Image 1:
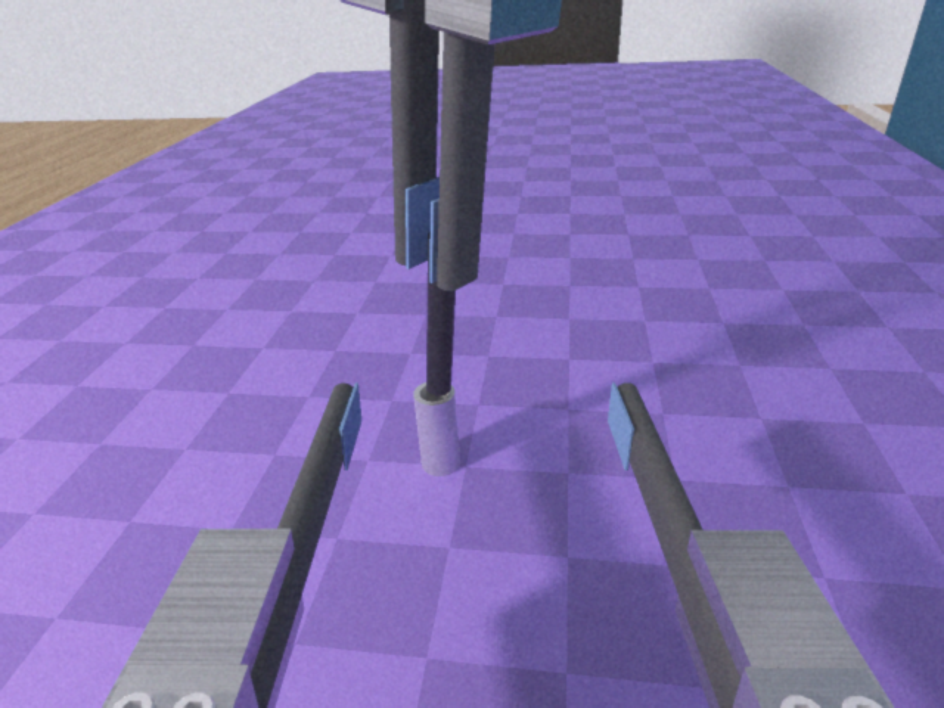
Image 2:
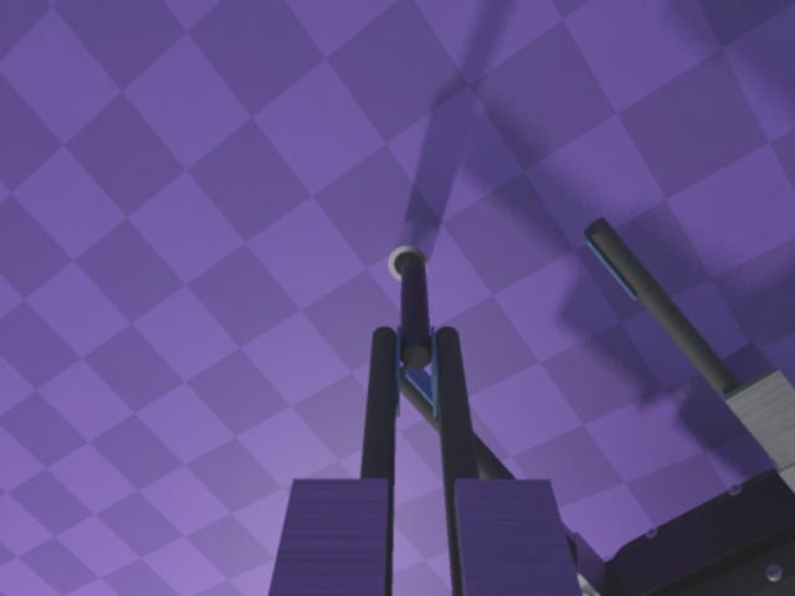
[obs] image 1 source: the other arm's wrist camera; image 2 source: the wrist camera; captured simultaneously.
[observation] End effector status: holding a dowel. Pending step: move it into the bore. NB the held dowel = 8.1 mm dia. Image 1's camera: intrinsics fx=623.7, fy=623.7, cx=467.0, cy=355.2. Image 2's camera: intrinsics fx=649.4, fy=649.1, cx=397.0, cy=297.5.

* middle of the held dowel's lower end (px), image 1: (438, 388)
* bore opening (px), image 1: (434, 392)
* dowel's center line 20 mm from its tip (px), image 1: (440, 339)
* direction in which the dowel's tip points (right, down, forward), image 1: [-0.05, 0.77, 0.63]
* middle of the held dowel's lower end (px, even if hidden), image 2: (413, 267)
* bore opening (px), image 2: (408, 264)
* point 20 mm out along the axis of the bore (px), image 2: (398, 290)
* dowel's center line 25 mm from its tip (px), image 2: (414, 302)
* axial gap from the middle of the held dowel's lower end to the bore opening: 2.4 mm
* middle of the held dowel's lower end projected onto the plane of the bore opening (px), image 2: (414, 264)
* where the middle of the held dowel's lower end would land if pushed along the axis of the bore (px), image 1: (439, 394)

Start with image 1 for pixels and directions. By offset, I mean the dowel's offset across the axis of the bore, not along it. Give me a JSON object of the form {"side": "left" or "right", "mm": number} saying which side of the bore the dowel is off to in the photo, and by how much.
{"side": "right", "mm": 1.5}

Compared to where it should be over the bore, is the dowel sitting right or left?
right

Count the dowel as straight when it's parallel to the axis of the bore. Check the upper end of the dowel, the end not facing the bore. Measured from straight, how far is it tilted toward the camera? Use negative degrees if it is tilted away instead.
7°

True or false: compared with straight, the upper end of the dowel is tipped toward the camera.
True

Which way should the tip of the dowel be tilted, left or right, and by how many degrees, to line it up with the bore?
Right, 5 degrees

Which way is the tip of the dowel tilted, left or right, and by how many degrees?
Left, 5 degrees

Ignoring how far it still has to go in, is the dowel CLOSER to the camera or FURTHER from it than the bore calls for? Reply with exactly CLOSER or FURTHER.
CLOSER

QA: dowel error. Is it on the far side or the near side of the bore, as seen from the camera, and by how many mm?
Near side, 1.5 mm
